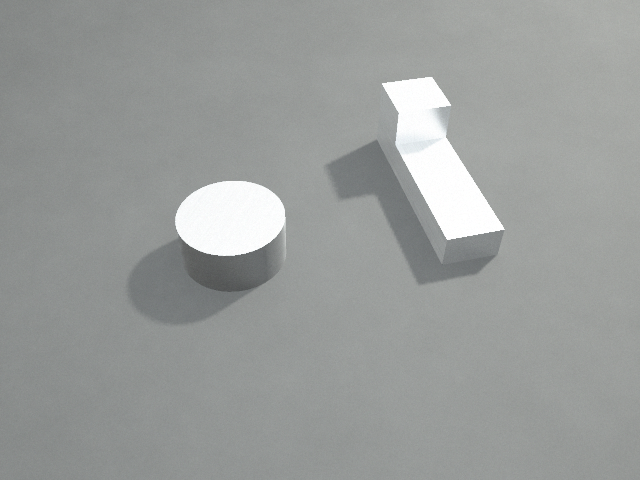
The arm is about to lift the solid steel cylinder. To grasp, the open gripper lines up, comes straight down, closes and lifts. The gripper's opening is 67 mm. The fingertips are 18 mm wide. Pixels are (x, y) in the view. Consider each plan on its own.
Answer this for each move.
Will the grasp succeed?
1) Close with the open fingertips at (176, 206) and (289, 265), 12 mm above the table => Yes
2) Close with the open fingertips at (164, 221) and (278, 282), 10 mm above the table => Yes
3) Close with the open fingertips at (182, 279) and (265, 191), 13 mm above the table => Yes
